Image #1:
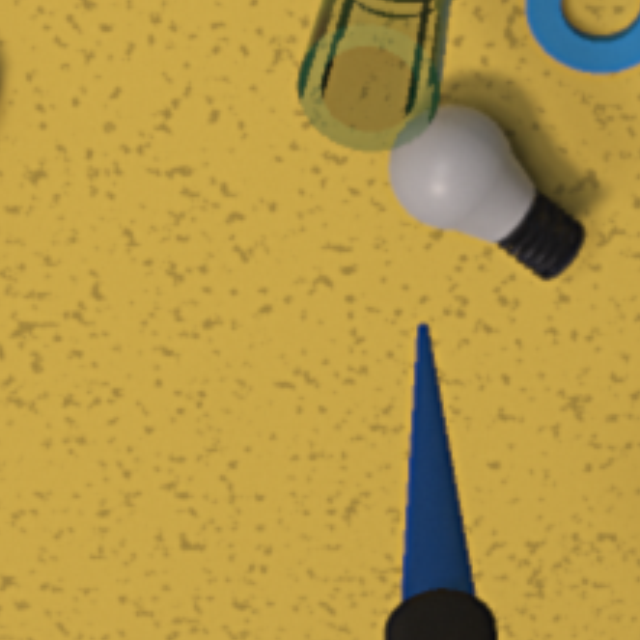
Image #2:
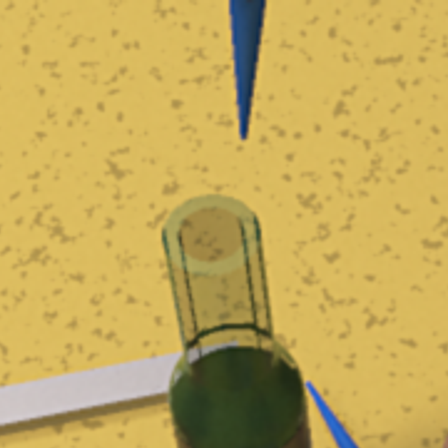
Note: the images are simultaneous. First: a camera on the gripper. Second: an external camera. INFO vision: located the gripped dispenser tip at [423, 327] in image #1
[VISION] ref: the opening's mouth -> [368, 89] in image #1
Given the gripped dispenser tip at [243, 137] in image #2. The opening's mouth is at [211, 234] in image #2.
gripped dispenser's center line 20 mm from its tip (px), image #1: [430, 461]
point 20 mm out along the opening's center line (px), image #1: [351, 171]
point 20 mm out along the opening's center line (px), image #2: [200, 166]
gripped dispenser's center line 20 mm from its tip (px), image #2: [245, 59]
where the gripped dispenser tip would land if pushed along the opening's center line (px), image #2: [261, 269]
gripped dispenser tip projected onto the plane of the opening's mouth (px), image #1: [442, 145]
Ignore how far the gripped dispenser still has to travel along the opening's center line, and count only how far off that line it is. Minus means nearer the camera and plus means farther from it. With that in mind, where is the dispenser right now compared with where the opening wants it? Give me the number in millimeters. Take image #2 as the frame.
-9.0 mm
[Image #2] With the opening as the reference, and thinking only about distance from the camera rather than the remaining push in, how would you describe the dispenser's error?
Closer to the camera than the target
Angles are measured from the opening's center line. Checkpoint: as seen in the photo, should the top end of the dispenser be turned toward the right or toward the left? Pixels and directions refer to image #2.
left
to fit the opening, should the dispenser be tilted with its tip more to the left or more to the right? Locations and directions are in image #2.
right
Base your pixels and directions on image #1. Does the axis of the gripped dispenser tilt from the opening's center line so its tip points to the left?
yes
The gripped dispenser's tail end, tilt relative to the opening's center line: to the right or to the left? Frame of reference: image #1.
right
